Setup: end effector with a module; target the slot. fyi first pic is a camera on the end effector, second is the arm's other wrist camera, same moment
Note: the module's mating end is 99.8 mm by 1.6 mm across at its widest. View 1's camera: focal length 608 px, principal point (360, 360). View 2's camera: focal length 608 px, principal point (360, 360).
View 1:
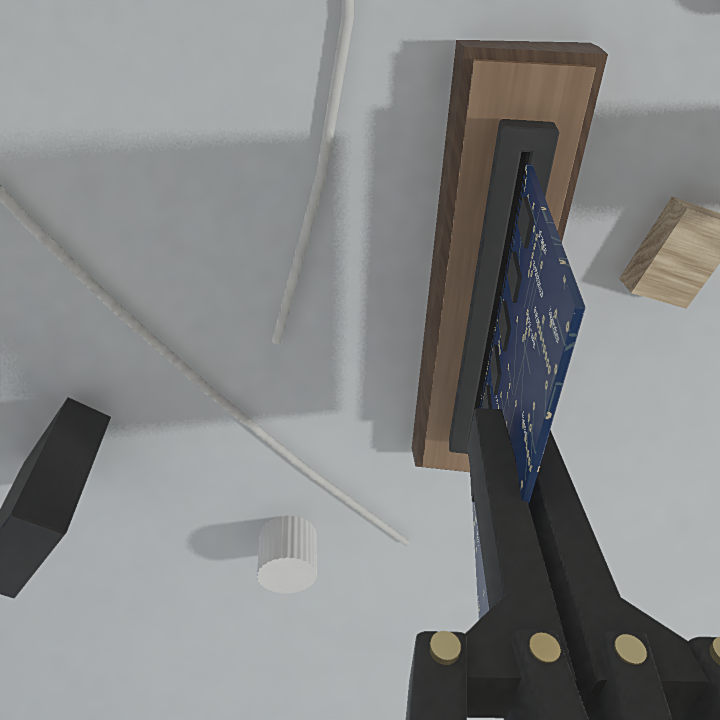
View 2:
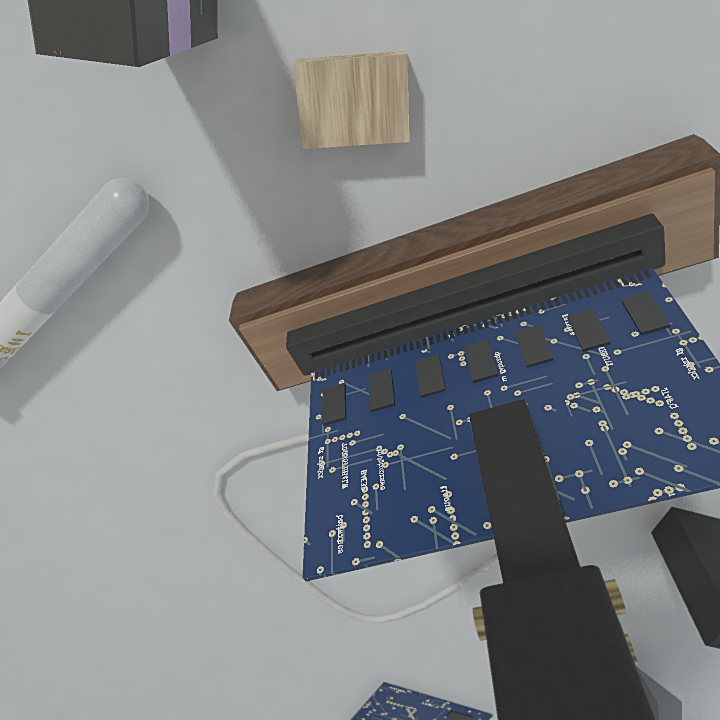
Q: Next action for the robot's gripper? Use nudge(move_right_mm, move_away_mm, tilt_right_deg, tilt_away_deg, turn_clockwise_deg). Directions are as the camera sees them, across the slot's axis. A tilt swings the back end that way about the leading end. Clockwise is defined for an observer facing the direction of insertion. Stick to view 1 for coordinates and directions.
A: nudge(0.0, 0.0, -1, 0, 0)
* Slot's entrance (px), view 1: (494, 321)
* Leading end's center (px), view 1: (495, 335)
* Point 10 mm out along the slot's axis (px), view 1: (496, 339)
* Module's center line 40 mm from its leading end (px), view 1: (508, 428)
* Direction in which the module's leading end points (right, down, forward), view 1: [0.11, -0.59, 0.80]
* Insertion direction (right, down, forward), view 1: [0.12, -0.58, 0.80]
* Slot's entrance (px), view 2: (467, 308)
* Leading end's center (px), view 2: (471, 325)
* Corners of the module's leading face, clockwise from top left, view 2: (319, 369), (642, 270), (642, 275), (321, 373)
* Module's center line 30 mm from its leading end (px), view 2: (492, 399)
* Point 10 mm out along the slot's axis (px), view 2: (473, 330)
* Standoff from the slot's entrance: 8 mm
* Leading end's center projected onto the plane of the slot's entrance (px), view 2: (467, 308)
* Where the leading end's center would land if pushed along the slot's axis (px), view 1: (494, 321)

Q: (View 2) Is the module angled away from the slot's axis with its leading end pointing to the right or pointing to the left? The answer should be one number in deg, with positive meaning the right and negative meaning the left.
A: 0.0
